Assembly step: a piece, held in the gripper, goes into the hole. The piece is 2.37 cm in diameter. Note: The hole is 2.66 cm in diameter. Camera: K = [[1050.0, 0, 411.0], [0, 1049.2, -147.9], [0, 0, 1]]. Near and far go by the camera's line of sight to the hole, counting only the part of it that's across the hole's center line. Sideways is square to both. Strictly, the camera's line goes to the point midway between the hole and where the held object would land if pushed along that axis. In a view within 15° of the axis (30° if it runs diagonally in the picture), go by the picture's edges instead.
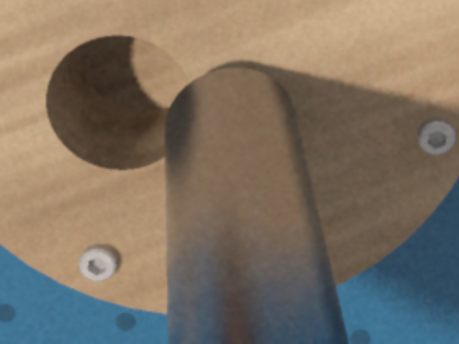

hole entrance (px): (120, 103)
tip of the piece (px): (230, 125)
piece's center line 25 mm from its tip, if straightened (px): (213, 197)
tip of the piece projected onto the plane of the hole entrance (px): (232, 119)
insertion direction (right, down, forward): [-0.06, -0.21, 0.98]
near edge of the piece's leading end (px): (252, 69)
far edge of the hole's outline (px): (98, 166)
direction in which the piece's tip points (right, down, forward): [-0.23, -0.31, 0.92]
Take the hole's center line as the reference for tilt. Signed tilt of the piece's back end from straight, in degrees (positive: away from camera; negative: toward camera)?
+2.6°
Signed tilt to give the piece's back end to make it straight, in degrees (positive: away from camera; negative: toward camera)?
-2.6°
